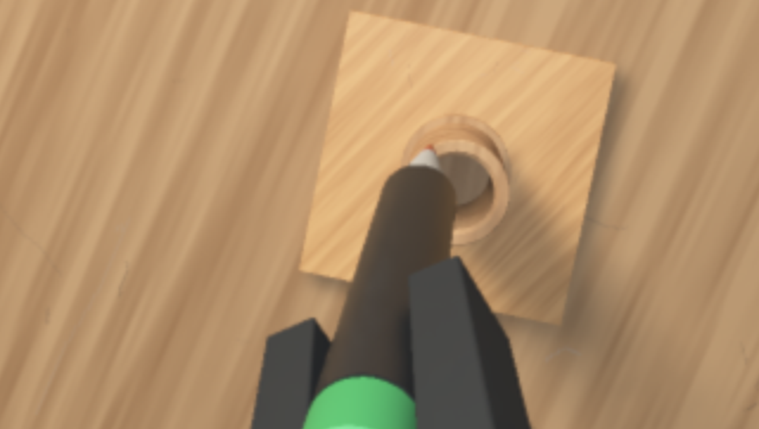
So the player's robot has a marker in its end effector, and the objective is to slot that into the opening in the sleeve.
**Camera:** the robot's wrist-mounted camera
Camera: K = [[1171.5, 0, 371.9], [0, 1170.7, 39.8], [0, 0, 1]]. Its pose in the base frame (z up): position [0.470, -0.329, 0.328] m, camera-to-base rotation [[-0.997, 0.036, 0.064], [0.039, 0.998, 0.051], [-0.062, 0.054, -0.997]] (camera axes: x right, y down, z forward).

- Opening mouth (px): [456, 193]
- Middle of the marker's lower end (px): [430, 147]
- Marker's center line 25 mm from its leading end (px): [422, 181]
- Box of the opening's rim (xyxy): [419, 155, 494, 230]
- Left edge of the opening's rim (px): [419, 192]
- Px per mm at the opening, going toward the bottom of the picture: 4.0
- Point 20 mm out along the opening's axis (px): [457, 209]
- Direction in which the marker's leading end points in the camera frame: [0.12, -0.21, 0.97]

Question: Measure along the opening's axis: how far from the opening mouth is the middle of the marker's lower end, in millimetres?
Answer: Hard to tell when looking along the axis: probably 0 to 25 mm. A side view would settle it.
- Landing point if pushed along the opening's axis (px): [431, 142]
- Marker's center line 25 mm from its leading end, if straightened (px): [429, 164]

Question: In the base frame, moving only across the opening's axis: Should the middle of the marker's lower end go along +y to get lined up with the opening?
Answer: Yes

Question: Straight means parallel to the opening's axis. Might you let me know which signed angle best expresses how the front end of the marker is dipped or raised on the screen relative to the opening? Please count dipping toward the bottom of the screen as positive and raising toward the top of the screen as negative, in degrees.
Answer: -9°

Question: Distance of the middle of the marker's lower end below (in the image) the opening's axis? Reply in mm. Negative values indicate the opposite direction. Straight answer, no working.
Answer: -12

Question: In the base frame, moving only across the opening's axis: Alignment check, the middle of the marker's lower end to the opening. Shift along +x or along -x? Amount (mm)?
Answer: 6 mm -x

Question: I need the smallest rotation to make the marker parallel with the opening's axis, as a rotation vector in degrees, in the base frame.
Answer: [9, -3, 0]

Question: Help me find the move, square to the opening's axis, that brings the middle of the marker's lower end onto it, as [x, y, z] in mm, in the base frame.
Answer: [-5.8, 12.7, 0.0]

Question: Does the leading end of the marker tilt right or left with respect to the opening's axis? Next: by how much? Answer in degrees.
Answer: 3° right

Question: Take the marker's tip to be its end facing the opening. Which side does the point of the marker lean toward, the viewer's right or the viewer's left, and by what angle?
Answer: The viewer's right, 3°
